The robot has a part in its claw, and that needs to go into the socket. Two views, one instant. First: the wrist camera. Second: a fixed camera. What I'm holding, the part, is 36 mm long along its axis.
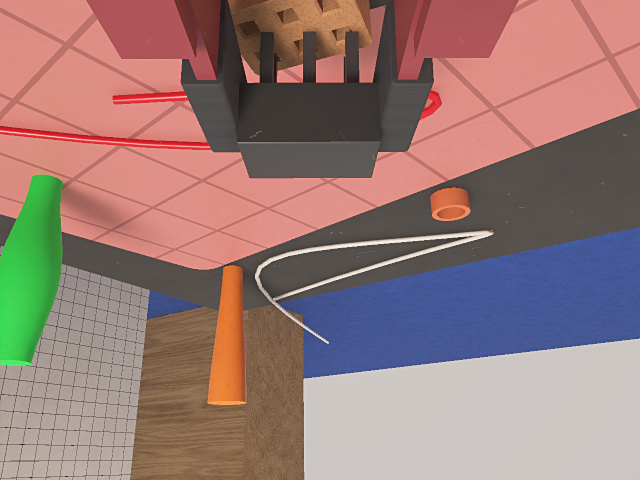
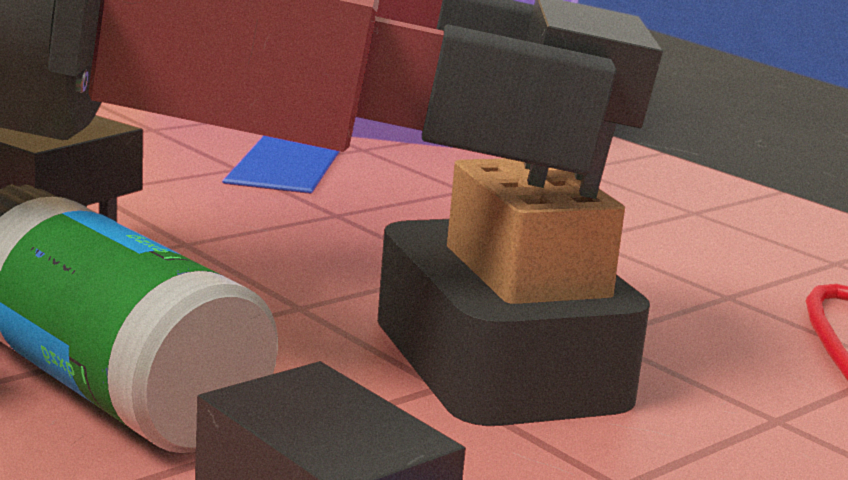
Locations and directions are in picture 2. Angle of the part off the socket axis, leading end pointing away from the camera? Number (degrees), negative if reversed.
0
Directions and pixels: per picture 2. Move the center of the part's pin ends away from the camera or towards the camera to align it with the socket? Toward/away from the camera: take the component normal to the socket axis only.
Towards
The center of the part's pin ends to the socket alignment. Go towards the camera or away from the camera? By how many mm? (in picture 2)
4.4 mm towards
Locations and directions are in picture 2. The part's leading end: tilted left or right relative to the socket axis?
Left
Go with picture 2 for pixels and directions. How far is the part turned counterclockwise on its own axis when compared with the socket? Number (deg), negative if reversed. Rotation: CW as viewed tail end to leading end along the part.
-21
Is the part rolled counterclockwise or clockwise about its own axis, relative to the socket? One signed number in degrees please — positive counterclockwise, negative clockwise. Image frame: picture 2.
-21
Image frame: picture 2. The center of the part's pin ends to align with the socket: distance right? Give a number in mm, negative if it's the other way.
-4.4
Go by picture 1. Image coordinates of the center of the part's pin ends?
[309, 48]
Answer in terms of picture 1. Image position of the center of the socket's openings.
[296, 32]
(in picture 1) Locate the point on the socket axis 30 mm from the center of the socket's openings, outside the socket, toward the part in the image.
[296, 120]
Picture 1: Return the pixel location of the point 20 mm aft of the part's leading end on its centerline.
[309, 109]
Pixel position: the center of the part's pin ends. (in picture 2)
[557, 173]
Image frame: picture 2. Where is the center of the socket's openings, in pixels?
[537, 182]
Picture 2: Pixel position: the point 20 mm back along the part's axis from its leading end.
[578, 91]
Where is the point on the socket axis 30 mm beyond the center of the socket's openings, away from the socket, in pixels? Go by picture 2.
[551, 53]
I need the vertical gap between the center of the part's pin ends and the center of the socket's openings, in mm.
1.4
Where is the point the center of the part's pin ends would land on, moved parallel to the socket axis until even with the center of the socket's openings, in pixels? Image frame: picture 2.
[556, 179]
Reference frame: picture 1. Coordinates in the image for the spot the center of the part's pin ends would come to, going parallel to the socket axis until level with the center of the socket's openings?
[309, 44]
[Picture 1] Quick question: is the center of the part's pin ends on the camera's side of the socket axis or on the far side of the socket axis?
Far side
